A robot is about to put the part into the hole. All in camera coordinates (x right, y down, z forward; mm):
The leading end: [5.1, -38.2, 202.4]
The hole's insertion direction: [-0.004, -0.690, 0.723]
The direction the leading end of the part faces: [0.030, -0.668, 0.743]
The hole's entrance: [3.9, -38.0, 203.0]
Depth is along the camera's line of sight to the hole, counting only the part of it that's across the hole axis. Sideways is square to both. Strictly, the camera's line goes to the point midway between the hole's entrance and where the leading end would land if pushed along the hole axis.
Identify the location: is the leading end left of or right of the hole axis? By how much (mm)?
1.2 mm right
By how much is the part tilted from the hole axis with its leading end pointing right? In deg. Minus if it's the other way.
2
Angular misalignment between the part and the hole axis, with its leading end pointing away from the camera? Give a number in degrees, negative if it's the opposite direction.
2
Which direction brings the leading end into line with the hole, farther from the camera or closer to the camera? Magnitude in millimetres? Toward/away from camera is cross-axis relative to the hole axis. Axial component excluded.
0.4 mm farther
